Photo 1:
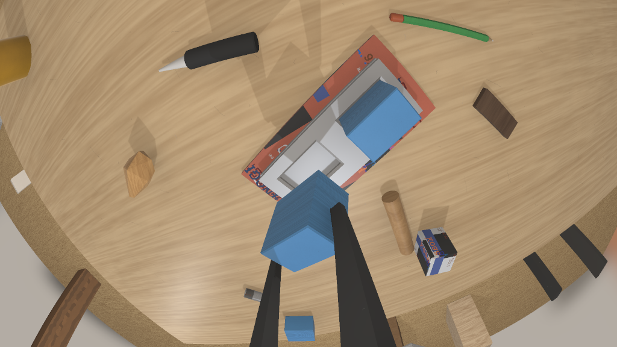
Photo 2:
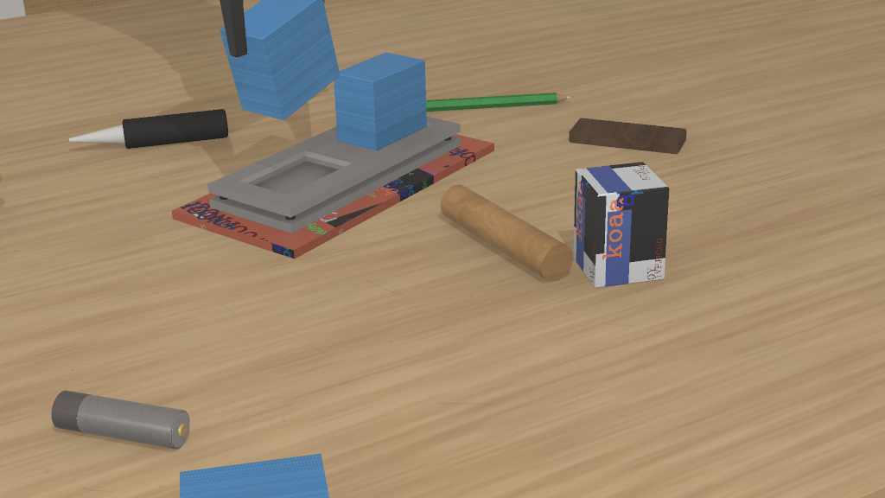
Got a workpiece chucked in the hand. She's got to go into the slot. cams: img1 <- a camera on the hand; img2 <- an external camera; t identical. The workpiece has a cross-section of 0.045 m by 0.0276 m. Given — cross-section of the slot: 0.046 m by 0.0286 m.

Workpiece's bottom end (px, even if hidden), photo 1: (311, 197)
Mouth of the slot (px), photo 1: (310, 171)
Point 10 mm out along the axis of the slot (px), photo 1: (310, 177)
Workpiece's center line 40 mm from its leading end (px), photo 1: (301, 244)
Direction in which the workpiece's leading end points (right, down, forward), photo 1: [0.15, -0.62, 0.77]
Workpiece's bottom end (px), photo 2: (292, 93)
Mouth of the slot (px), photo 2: (296, 171)
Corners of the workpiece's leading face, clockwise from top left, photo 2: (244, 110), (299, 67), (338, 76), (284, 120)
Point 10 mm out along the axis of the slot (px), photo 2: (295, 153)
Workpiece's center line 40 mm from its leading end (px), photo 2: (274, 22)
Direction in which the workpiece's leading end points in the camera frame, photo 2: [0.15, 0.79, 0.60]
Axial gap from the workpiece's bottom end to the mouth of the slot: 41.8 mm
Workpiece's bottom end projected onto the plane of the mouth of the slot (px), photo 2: (298, 170)
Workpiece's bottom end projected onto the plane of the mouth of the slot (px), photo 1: (310, 170)
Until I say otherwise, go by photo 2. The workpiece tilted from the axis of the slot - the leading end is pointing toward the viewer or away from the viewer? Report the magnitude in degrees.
Away, 11 degrees
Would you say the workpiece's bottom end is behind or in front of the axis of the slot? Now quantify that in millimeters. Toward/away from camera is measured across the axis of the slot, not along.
Behind, 1.4 mm
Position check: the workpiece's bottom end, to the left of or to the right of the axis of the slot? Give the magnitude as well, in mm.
Right, 0.8 mm
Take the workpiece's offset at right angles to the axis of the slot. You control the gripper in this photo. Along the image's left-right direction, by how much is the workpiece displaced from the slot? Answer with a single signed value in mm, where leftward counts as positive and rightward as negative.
-0.8 mm
